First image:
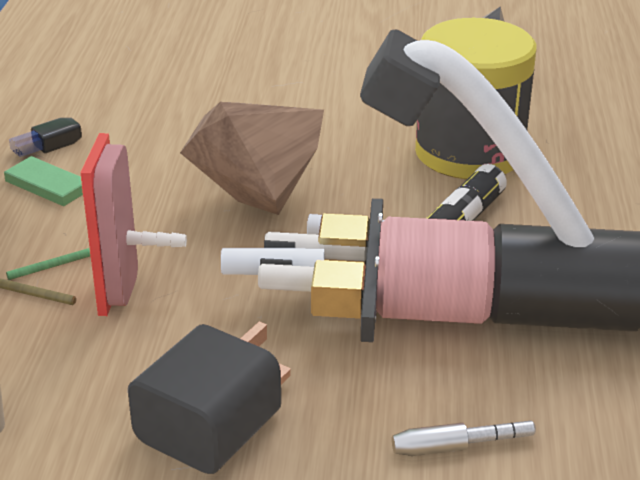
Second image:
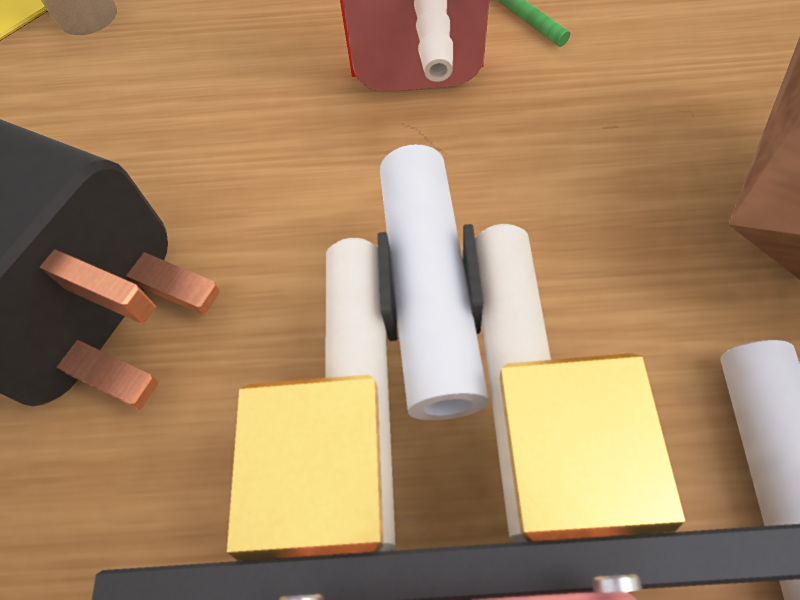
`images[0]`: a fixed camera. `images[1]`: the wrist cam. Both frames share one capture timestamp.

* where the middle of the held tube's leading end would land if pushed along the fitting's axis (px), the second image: [406, 97]
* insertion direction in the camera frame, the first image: [-1.00, -0.05, 0.07]
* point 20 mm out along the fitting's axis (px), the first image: [227, 242]
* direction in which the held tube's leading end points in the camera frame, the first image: [-1.00, 0.00, 0.03]
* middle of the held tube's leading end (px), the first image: [222, 261]
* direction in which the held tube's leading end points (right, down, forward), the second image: [-0.11, -0.87, 0.48]
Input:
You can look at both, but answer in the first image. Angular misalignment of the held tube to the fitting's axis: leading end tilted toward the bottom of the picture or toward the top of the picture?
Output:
down
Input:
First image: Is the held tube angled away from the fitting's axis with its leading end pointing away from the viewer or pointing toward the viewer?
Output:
toward
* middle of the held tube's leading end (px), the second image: [411, 166]
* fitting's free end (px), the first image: [185, 240]
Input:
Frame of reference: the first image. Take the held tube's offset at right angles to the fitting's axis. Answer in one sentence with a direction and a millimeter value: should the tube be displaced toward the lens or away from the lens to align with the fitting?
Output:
It should be displaced 1.8 mm away from the lens.
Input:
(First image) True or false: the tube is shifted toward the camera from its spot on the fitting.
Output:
True
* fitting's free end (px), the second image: [438, 70]
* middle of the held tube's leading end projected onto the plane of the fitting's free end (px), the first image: [184, 259]
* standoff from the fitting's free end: 18.1 mm
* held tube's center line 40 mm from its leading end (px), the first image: [307, 261]
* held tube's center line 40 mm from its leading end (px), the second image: [441, 361]
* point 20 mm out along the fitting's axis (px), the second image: [447, 149]
